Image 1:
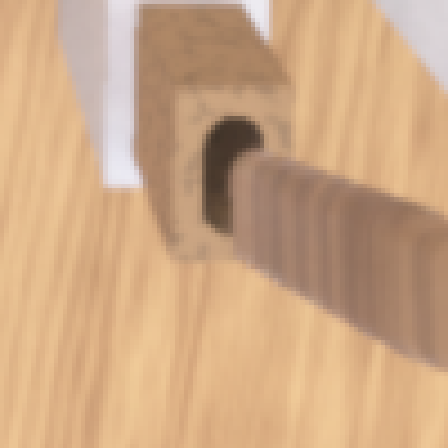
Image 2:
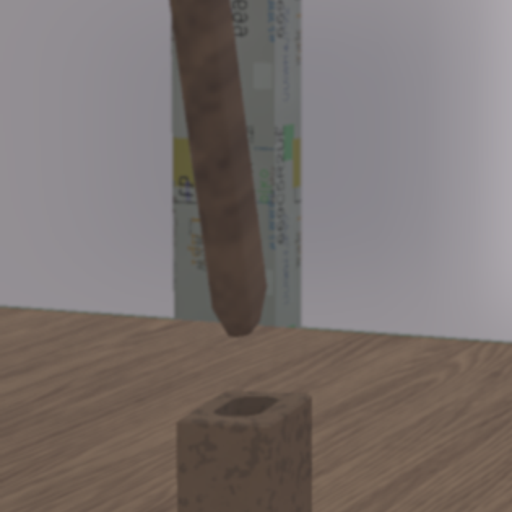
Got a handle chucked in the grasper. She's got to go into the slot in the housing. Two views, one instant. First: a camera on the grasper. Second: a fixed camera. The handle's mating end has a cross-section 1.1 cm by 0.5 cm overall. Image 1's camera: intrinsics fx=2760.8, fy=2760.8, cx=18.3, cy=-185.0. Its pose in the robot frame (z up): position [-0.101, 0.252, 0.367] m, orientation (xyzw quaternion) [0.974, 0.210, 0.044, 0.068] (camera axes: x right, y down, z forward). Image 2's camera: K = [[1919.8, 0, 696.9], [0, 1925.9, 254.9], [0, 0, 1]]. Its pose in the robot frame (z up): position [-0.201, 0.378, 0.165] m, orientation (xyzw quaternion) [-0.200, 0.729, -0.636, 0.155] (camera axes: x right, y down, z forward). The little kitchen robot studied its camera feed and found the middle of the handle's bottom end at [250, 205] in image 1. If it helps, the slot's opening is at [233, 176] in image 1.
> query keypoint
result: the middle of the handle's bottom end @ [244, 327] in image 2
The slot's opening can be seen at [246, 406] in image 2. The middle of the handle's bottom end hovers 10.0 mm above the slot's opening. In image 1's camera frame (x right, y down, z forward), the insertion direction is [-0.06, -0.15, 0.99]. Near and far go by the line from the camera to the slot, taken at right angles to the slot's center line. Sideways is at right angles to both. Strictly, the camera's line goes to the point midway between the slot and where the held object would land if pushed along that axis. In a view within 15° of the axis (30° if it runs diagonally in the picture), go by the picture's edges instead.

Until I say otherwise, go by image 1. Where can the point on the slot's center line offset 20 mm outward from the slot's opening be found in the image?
[263, 238]

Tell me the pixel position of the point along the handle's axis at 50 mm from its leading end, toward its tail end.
[383, 266]

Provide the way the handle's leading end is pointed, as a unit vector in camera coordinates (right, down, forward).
[-0.12, 0.05, 0.99]

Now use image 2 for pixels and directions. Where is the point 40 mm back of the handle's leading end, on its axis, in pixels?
[201, 11]

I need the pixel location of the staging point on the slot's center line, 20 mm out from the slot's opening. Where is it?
[245, 248]

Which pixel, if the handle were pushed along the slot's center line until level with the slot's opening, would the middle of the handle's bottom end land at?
[244, 406]

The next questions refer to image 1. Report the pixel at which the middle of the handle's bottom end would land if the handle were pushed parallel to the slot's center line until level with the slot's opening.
[235, 175]

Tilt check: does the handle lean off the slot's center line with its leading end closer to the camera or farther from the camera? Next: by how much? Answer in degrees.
Farther, 9°

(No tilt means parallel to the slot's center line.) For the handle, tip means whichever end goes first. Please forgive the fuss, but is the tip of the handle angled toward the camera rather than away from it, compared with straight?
No

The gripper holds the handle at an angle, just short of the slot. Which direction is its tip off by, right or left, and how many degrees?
Left, 8 degrees

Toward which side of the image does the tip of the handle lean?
Left

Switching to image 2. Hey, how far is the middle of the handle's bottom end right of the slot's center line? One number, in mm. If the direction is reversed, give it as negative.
0
